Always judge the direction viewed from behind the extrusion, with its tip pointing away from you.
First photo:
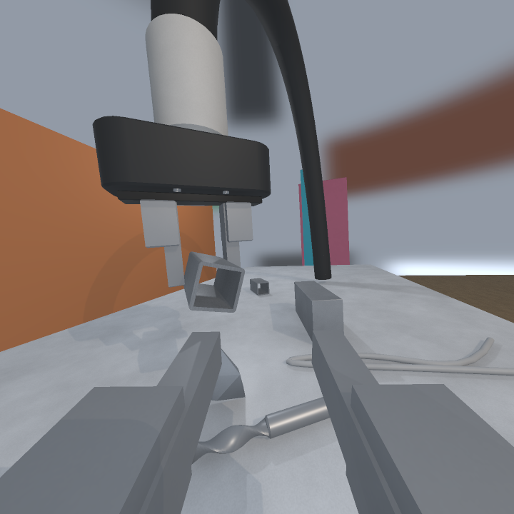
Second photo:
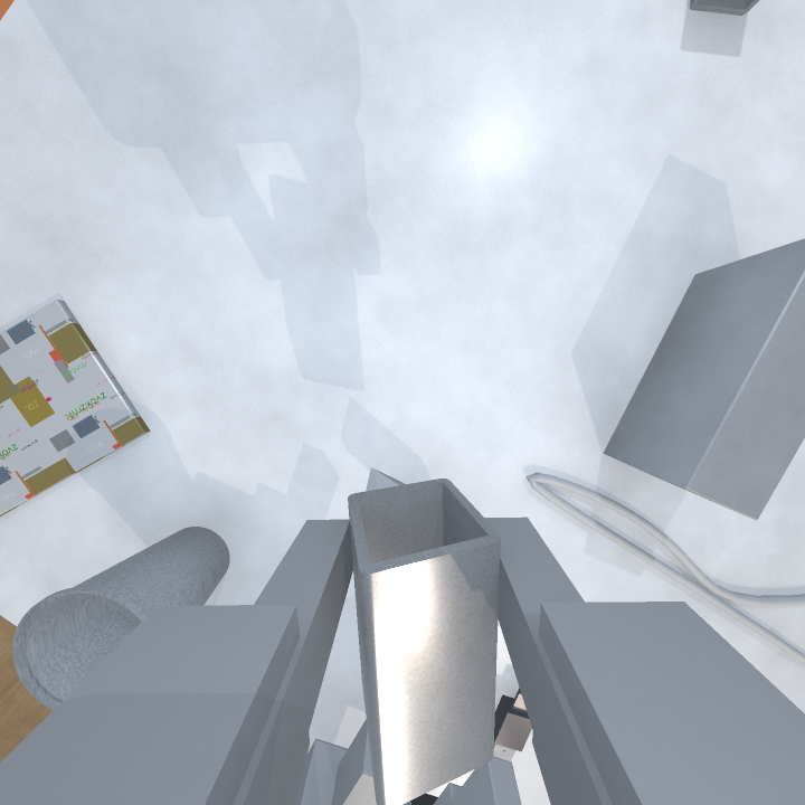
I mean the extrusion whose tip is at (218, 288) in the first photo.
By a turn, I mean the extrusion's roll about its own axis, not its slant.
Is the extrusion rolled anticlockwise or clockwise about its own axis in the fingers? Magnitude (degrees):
17° anticlockwise
